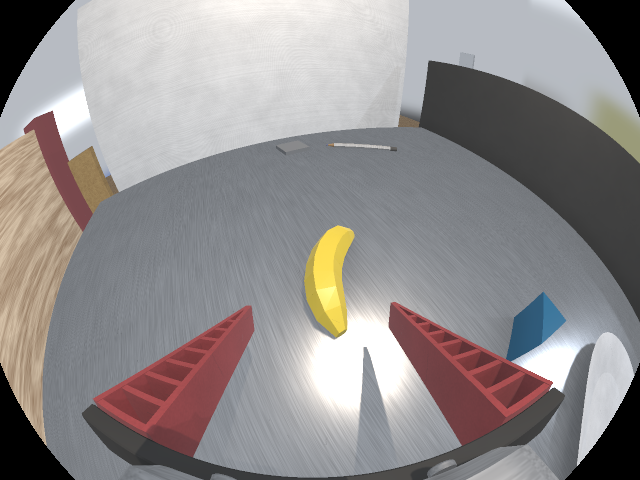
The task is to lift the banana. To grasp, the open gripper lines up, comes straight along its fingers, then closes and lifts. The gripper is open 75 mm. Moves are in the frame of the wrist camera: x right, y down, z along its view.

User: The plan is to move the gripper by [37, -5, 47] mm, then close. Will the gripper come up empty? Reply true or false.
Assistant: true

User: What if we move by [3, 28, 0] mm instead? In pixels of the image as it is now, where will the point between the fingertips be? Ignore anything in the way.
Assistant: [326, 363]

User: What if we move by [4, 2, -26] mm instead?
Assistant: [331, 344]
